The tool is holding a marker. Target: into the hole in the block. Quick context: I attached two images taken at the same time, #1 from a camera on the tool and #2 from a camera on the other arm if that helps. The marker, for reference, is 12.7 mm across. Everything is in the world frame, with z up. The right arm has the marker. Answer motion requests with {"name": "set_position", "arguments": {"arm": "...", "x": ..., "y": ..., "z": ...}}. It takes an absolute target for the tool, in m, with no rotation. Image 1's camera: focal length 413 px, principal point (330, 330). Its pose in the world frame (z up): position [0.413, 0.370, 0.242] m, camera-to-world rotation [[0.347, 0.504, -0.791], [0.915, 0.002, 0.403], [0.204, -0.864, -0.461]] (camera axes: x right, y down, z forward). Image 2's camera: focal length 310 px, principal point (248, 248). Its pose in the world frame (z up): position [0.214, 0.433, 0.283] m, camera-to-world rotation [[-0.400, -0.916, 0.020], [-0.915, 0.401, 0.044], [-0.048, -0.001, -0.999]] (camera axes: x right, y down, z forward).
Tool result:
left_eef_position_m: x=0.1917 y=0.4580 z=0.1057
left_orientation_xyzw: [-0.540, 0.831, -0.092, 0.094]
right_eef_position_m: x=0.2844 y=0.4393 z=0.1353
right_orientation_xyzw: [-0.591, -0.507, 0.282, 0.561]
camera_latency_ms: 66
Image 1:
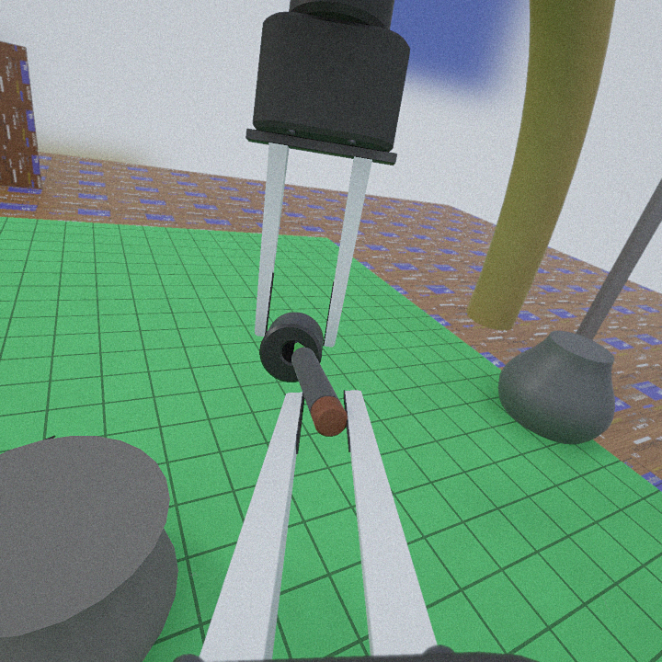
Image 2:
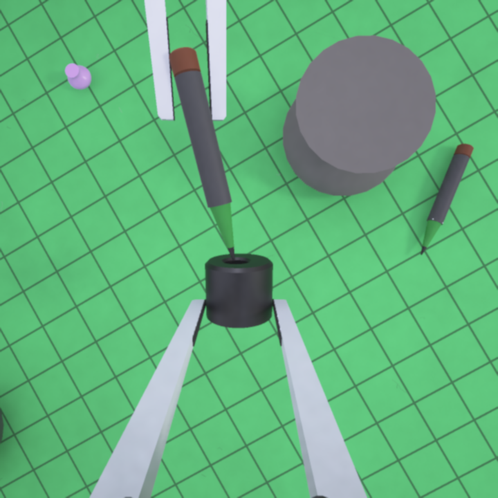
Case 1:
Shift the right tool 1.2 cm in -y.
{"name": "set_position", "arguments": {"arm": "right", "x": 0.2844, "y": 0.4273, "z": 0.1353}}
